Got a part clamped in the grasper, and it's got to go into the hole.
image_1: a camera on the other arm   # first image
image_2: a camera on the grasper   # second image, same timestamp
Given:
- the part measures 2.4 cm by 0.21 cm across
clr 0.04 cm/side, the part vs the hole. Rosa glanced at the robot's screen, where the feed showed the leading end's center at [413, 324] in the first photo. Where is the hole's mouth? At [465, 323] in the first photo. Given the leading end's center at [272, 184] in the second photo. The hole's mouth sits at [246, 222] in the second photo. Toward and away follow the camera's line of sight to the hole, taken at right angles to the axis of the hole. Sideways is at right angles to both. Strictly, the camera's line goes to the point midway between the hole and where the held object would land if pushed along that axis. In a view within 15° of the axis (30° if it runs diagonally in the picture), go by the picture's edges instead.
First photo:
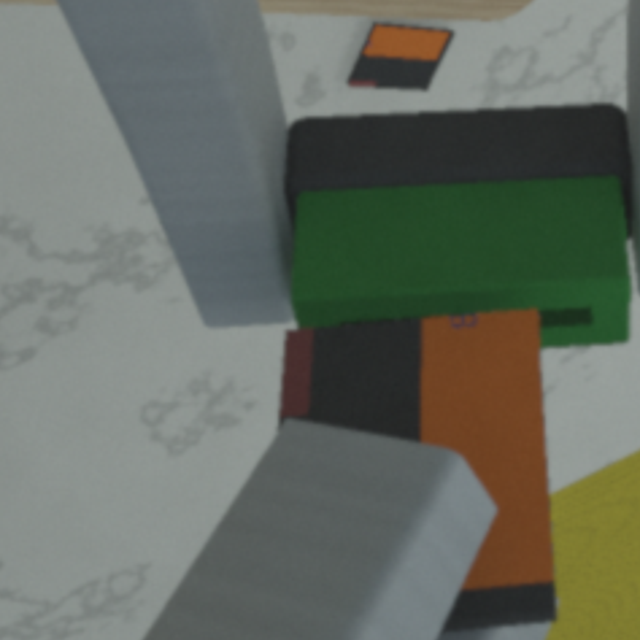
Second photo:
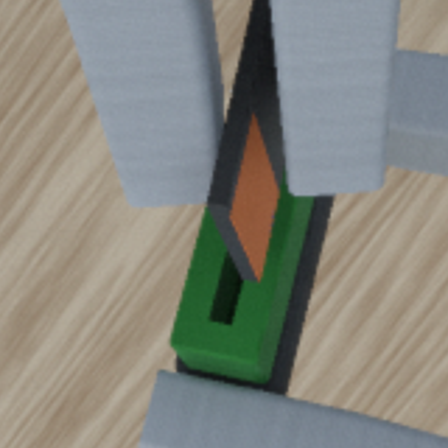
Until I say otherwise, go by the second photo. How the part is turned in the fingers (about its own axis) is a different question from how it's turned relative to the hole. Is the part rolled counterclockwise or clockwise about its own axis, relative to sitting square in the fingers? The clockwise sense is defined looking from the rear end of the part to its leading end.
Clockwise

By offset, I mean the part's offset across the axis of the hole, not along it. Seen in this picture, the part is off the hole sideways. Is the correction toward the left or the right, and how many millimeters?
Toward the left, 4.4 mm

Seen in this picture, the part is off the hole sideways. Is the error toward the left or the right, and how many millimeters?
Toward the right, 4.4 mm

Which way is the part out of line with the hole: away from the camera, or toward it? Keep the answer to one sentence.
It is out of line away from the camera.

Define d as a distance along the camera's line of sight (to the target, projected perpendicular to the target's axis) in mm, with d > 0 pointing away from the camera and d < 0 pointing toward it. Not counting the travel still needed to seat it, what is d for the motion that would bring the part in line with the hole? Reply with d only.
-3.0

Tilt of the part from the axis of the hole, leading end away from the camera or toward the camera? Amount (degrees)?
0°
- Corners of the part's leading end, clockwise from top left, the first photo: [285, 328], [537, 307], [538, 320], [289, 341]
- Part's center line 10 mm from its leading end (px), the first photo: [412, 410]
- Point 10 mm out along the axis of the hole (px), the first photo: [467, 407]
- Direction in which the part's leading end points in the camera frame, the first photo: [-0.10, -0.76, 0.64]
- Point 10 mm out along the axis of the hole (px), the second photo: [236, 199]
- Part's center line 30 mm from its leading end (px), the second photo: [244, 97]
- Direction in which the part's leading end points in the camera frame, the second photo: [-0.01, 0.31, 0.95]
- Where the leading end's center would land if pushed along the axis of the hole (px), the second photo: [273, 187]
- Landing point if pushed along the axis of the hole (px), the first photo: [413, 313]
